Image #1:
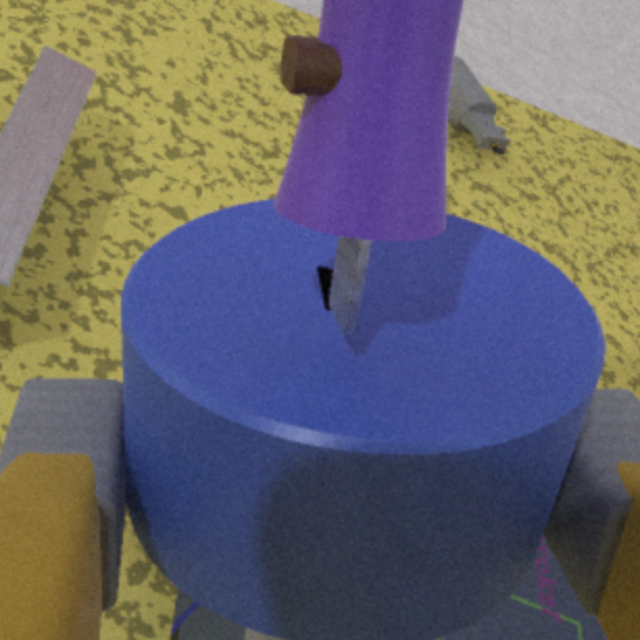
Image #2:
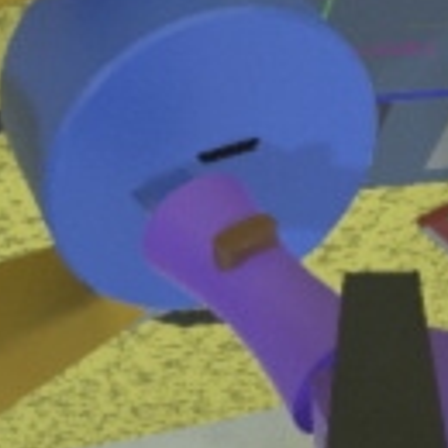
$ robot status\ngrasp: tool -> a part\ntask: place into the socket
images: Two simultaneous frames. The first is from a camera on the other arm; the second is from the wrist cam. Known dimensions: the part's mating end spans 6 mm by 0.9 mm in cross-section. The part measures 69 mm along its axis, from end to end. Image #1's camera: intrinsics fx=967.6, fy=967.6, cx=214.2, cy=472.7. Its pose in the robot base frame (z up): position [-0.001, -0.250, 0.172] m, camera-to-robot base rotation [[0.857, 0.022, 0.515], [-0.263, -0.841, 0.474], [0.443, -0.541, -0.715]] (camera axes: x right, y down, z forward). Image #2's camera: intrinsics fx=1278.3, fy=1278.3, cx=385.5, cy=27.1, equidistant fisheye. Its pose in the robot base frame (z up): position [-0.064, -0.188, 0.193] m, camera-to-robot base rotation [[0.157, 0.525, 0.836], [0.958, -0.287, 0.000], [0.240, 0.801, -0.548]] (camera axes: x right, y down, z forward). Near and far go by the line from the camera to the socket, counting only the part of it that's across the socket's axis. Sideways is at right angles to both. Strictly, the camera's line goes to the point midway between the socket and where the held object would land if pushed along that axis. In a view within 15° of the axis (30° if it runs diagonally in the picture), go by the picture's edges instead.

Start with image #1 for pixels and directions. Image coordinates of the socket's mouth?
(330, 287)

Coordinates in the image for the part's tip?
(342, 321)

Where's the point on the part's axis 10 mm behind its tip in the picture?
(366, 169)

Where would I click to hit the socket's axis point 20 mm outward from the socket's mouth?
(367, 1)

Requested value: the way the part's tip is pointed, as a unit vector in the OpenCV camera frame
[-0.08, 0.86, 0.50]

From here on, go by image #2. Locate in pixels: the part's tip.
(156, 183)

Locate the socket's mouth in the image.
(228, 151)

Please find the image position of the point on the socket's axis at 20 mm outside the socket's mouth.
(317, 273)

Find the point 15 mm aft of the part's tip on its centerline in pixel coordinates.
(244, 274)

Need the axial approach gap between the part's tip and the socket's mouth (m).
0.0022

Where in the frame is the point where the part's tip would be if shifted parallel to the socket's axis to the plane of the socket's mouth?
(149, 170)

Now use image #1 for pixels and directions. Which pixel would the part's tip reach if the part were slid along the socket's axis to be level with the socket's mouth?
(338, 348)

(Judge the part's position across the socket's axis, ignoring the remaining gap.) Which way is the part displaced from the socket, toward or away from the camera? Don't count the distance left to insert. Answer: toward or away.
toward

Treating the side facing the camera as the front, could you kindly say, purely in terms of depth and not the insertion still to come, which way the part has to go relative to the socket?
Toward the back

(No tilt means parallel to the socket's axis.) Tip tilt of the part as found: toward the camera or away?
As found, the tip is tilted 11° toward the camera.

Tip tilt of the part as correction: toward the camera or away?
As correction, the tip should be tilted 11° away from the camera.

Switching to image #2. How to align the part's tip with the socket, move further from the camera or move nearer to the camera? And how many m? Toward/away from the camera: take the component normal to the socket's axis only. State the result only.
0.0035 m further

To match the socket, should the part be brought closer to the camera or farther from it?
Farther

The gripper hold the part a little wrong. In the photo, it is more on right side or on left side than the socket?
Left side
